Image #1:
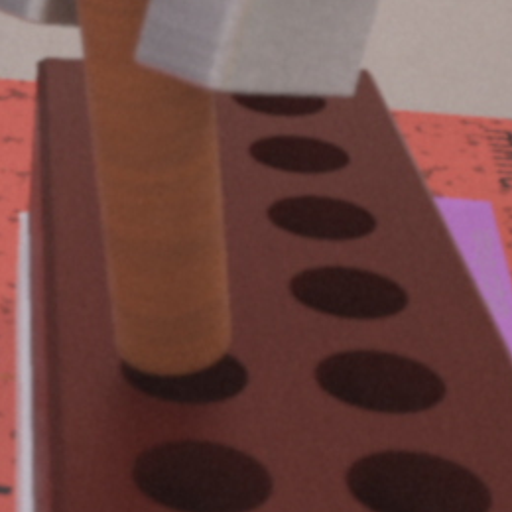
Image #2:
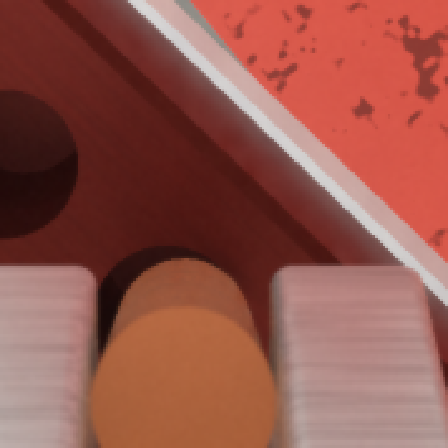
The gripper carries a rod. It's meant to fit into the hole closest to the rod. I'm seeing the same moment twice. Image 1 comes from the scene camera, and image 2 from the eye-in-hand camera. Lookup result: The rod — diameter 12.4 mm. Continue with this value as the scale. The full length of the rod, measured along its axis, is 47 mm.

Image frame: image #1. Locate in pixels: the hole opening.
(183, 371)
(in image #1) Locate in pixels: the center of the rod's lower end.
(173, 338)
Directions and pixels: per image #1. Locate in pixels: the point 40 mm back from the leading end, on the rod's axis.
(142, 14)
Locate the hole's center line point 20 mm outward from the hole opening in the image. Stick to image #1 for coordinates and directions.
(201, 205)
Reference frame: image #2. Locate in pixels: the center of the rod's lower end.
(184, 328)
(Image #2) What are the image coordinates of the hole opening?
(166, 319)
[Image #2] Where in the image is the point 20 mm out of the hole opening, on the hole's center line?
(164, 403)
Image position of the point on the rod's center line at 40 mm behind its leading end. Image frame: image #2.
(183, 389)
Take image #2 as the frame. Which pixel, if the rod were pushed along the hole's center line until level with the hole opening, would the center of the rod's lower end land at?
(184, 315)
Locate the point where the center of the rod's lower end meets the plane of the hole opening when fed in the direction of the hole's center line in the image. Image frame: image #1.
(170, 366)
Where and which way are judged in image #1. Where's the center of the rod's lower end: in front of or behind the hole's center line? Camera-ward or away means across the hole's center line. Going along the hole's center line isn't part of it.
behind
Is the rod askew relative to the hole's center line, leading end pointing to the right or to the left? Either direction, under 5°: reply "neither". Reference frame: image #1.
right
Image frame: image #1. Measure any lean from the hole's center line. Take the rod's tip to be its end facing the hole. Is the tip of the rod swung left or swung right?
It's swung right.
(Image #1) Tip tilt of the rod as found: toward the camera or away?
As found, the tip is tilted 11° away from the camera.
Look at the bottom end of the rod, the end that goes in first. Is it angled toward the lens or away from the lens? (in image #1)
away
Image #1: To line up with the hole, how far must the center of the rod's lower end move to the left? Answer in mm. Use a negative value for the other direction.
-2
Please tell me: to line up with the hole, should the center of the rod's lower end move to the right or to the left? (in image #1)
right
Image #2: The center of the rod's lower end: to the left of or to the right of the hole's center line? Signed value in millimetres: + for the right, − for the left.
2
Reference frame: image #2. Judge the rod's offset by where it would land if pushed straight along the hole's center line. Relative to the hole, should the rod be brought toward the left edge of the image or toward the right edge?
It should be brought toward the left edge.
